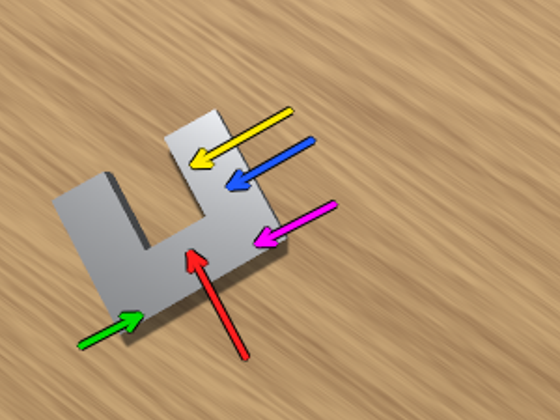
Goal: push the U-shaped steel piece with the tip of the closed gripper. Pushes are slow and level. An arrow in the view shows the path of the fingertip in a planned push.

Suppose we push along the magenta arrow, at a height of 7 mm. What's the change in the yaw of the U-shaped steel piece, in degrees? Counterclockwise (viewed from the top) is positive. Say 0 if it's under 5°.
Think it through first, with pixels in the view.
The push goes from (334, 204) to (257, 243).
In the view, it goes mostly left.
The center of mass is at (175, 226).
The push's line passes below the center of mass.
Pushing left, below the center of mass, turns it clockwise.
Answer: -10
